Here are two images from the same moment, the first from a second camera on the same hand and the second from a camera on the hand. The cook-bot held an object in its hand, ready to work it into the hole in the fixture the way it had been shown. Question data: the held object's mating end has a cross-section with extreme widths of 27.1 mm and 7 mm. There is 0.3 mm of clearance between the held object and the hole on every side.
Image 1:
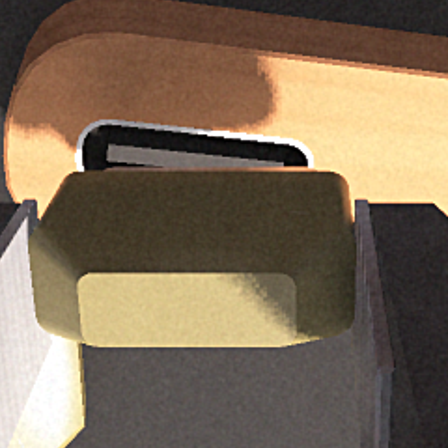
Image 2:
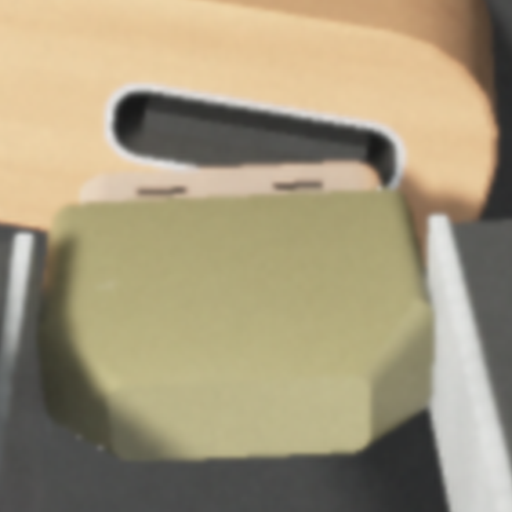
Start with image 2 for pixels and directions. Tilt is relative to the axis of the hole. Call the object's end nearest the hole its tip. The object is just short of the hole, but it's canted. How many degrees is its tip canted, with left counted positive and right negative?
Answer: +8°
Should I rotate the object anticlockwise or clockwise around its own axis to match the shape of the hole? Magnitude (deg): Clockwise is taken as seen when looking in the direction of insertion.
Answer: clockwise, 9°
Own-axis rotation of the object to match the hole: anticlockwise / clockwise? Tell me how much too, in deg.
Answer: clockwise, 9°
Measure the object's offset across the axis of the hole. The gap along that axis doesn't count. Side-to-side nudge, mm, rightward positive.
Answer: 1 mm
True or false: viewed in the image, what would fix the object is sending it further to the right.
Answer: True
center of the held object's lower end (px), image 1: (211, 195)
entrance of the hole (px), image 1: (197, 164)
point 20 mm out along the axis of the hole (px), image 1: (208, 228)
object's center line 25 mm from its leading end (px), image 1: (191, 291)
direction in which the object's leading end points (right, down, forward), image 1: [0.00, -0.41, 0.91]
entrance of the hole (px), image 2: (253, 142)
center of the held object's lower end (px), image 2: (230, 199)
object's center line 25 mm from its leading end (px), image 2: (238, 383)
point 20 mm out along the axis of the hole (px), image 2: (228, 265)
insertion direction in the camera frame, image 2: [0.13, -0.51, 0.85]
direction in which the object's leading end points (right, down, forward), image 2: [-0.02, -0.52, 0.86]
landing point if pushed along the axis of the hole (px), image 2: (243, 140)
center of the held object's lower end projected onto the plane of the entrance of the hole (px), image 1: (205, 165)
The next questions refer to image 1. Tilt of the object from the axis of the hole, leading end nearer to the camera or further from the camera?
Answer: further
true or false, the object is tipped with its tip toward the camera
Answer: false
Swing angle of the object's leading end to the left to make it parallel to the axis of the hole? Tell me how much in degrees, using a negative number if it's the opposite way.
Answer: 8
